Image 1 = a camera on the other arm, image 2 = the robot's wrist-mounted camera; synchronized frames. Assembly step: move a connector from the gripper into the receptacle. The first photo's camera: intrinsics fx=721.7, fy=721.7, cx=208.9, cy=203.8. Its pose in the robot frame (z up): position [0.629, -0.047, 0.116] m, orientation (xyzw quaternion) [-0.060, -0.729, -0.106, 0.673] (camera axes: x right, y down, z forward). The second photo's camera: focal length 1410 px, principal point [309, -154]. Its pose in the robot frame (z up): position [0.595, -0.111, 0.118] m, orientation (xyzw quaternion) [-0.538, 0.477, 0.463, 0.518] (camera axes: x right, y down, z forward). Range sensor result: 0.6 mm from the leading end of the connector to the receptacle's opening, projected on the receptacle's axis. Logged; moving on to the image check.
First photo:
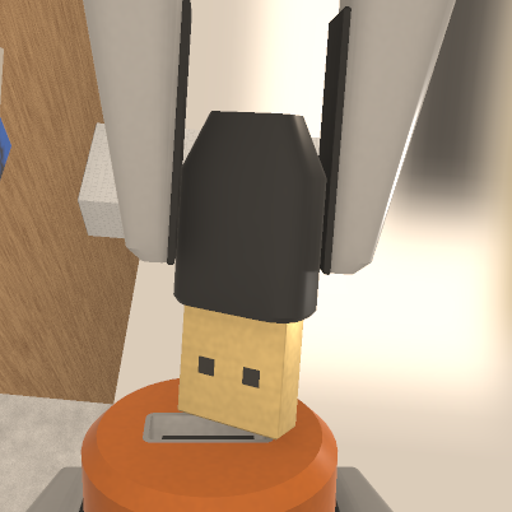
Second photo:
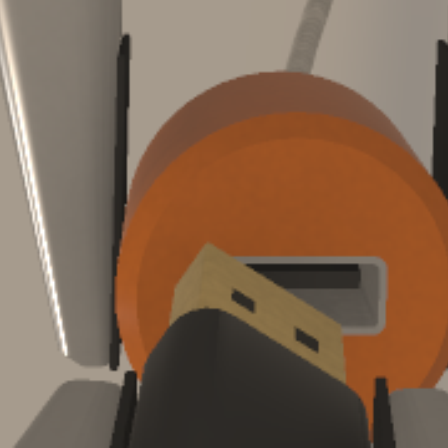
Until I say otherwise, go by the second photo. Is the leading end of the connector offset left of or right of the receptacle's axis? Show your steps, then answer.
Tip at [258, 306], receptacle at [297, 295]
Gap along the axis ≈ 0.6 mm
Pushed straight in, it lands at [258, 303]
Its miss has a component of 39.7 px left
Scale that way ≈ 13.55 px/mm
Offset = 39.7 / 13.55 = 2.9 mm
Final answer: left

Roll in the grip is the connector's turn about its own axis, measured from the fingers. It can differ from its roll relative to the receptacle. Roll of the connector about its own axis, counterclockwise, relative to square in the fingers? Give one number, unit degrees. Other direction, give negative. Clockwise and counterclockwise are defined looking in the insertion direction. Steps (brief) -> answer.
Across its tip, its midline runs from [190, 264] to [326, 348]
Square in the fingers, that would run from [176, 304] to [340, 308]
So it's rolled about 32° clockwise
Final answer: -32

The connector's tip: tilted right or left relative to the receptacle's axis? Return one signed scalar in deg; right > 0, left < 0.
+5

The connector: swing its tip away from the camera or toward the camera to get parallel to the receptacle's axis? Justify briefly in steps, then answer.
If it were straight, the connector would be seen about 19° from end-on
It's seen about 27° from end-on
Its back end leans 27 - 19 = 8° away from the camera, so its tip points toward the camera
Final answer: away

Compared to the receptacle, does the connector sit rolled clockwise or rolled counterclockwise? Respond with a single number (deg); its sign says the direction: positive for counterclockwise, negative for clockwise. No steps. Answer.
-32

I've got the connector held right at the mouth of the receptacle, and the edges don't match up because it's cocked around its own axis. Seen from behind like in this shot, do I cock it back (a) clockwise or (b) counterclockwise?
b

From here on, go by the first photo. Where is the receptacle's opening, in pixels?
[208, 427]

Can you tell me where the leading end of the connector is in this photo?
[235, 419]

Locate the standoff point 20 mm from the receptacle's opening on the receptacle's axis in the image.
[208, 244]

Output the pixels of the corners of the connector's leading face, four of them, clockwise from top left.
[176, 411], [198, 399], [296, 427], [277, 441]

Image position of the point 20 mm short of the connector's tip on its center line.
[248, 231]

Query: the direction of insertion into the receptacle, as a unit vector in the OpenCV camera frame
[0.00, 0.97, 0.23]

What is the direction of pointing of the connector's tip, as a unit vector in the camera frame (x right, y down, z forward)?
[-0.06, 0.99, 0.09]

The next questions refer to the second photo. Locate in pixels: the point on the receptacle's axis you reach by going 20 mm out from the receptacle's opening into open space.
[323, 406]

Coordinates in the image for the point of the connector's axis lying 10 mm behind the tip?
[256, 378]

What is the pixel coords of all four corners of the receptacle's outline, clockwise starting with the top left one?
[215, 263], [379, 264], [378, 327], [213, 327]

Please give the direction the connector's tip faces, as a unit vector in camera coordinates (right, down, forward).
[-0.02, -0.16, 0.99]

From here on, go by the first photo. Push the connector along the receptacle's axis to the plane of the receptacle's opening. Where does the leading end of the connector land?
[235, 424]
